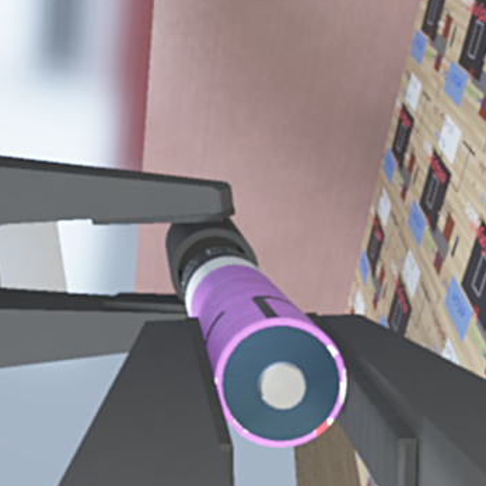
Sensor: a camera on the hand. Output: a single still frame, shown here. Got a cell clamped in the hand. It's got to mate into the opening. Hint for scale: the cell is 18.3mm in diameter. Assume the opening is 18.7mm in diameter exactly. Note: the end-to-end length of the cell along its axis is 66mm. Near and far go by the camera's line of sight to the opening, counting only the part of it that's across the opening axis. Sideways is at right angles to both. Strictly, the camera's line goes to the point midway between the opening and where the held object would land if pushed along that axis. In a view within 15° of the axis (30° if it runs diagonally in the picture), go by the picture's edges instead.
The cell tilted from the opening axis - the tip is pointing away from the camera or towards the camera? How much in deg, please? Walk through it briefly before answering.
If it were straight, the cell would be seen about 19° from end-on
It's seen about 14° from end-on
Its back end leans 19 - 14 = 5° towards the camera, so its tip points away from the camera
Answer: 5° away
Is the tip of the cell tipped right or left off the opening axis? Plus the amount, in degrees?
2° left
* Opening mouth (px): [214, 271]
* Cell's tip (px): [220, 284]
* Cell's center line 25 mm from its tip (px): [236, 311]
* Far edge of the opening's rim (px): [228, 304]
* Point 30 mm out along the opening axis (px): [231, 312]
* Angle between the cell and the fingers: 5°
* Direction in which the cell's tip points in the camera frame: [0.01, -0.05, 1.00]
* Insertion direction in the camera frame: [0.01, -0.14, 0.99]
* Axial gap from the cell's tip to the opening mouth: 11.0 mm
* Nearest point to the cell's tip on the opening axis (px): [220, 284]
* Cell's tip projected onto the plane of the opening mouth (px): [214, 271]
